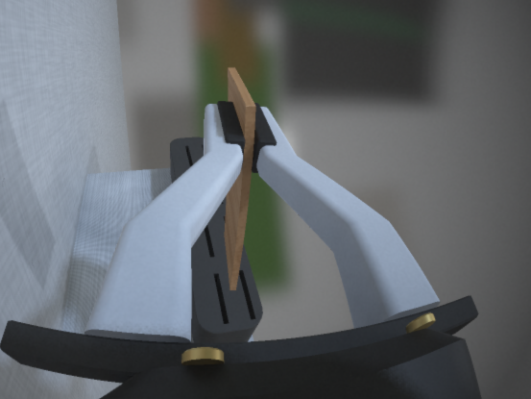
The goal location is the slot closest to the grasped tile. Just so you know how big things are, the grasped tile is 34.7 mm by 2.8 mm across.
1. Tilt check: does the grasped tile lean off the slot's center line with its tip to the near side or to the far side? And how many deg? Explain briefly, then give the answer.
Tip at [229, 261]
50 mm back along its center line: [236, 184]
If it were straight, that would be at [245, 186]
The difference has a component of 1.2 px to the far side
At about 1.67 px/mm, that's 1.2 / 1.67 = 0.7 mm
Its tail end leans asin(0.7 / 50) = 1° that way, so its tip points to the near side
So: 1° to the near side
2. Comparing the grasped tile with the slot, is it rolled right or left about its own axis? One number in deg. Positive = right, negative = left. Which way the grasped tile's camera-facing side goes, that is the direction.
-7
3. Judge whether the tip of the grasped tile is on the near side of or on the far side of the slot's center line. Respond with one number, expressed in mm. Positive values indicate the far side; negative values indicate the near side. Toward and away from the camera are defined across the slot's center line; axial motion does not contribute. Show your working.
Tip at [229, 261], slot at [221, 297]
Gap along the axis ≈ 36.1 mm
Pushed straight in, it lands at [221, 294]
Its miss has a component of 2.8 px to the far side
Scale that way ≈ 1.45 px/mm
Offset = 2.8 / 1.45 = 1.9 mm
So: 1.9
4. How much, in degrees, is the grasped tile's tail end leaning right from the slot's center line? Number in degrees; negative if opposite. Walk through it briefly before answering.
Tip at [229, 261]
50 mm back along its center line: [236, 184]
If it were straight, that would be at [245, 186]
The difference has a component of 9.0 px left
At about 2.56 px/mm, that's 9.0 / 2.56 = 3.5 mm
Its tail end leans asin(3.5 / 50) = 4° that way, so its tip points right
So: -4
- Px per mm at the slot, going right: 1.7
